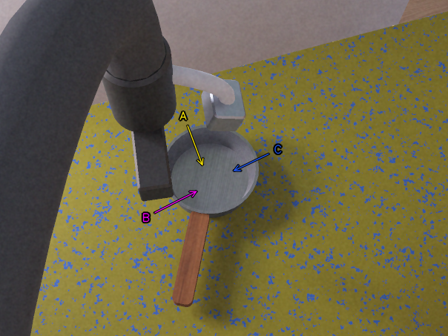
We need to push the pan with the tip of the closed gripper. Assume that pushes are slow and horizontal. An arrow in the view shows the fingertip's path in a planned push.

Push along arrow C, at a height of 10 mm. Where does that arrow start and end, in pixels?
From [268, 153] to [234, 170]

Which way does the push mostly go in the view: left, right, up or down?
left

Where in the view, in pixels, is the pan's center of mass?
[208, 182]

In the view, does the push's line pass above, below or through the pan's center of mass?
Through it

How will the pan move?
It slides along with almost no turn.
